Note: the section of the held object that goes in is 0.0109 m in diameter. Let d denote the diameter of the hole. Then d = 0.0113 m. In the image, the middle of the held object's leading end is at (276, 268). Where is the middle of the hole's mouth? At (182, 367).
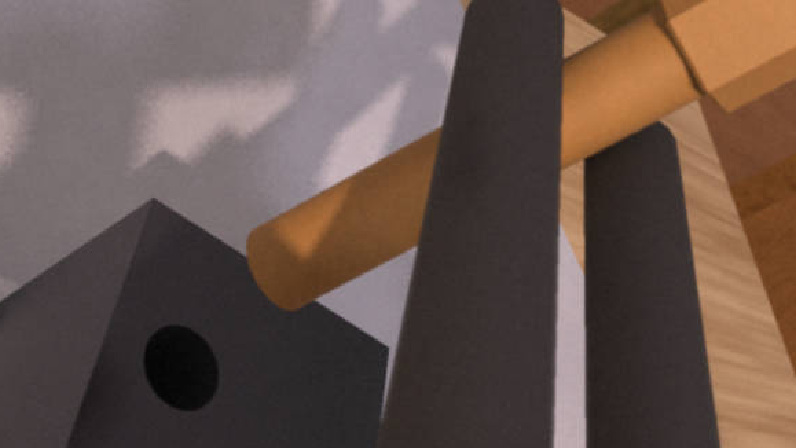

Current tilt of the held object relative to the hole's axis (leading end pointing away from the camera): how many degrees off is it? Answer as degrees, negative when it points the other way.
-11
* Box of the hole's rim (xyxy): [143, 325, 218, 411]
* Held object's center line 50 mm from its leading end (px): (641, 72)
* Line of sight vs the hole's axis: 43°
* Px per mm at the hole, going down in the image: 7.9
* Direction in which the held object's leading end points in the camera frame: [-0.86, 0.47, 0.21]
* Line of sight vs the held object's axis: 60°
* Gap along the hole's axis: 20.2 mm
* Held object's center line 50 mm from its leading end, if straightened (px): (611, 69)
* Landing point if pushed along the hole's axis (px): (169, 332)
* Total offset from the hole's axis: 4.8 mm
